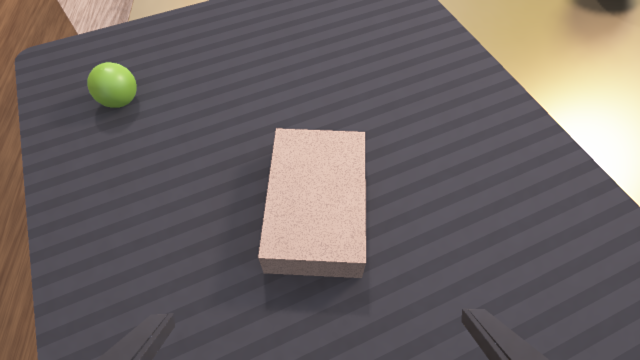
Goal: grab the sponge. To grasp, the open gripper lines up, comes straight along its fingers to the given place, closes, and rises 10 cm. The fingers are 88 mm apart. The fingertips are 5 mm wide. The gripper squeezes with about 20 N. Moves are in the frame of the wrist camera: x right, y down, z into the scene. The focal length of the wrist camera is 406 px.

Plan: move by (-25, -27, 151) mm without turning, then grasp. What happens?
A finger hits the sponge on the way in.

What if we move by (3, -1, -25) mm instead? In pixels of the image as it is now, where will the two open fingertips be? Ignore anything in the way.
(150, 352) and (507, 346)

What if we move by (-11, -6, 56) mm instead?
(195, 261) and (392, 258)

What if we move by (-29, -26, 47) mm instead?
(146, 220) and (354, 217)

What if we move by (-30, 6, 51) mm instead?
(148, 292) and (352, 289)

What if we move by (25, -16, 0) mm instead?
(255, 266) and (540, 262)

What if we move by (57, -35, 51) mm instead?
(348, 199) and (551, 196)

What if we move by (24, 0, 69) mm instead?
(278, 269) and (462, 267)
